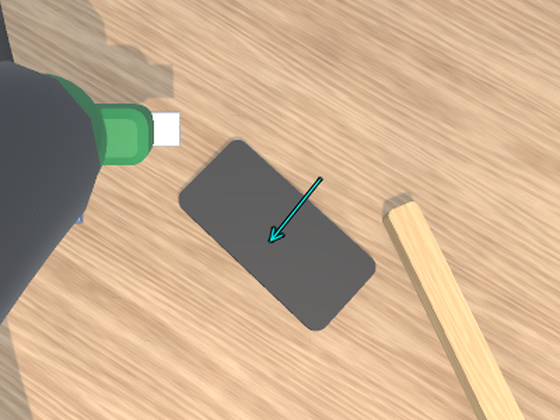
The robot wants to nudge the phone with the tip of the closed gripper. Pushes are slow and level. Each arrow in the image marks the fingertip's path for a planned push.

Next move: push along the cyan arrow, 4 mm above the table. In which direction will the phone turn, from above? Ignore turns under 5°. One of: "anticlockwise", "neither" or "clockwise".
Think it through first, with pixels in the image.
The push goes from (320, 179) to (271, 240).
In the image, it goes mostly down.
The center of mass is at (275, 233).
The push's line passes through the center of mass.
Pushing down, through the center of mass, slides it with almost no turn.
Answer: neither
